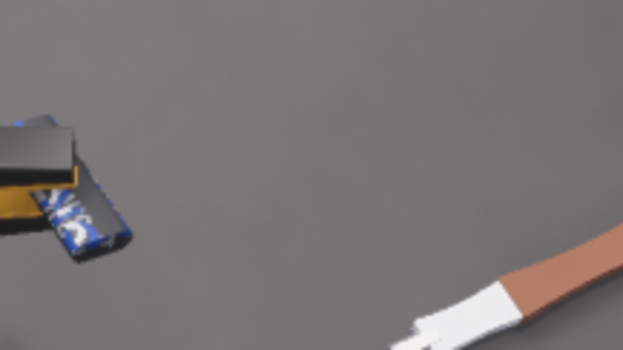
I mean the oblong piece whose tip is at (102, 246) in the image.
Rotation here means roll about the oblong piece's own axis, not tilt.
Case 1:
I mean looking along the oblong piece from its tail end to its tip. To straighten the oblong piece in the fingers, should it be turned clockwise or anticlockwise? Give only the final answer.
clockwise
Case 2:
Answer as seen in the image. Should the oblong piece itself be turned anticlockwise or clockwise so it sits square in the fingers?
anticlockwise
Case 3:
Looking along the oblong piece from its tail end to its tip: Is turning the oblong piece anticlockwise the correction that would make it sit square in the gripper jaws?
no
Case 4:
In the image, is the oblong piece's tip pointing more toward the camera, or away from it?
toward
